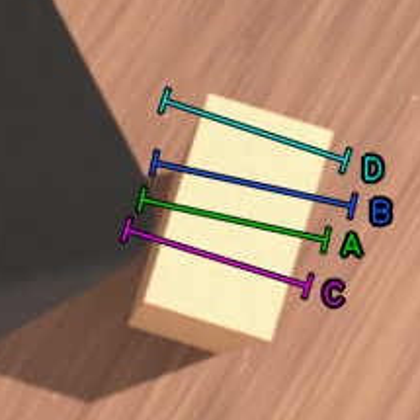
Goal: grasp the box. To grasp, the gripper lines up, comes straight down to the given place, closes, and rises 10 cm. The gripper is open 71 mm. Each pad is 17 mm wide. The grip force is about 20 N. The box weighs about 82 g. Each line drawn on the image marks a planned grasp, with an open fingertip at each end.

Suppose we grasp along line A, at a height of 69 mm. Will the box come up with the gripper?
Yes
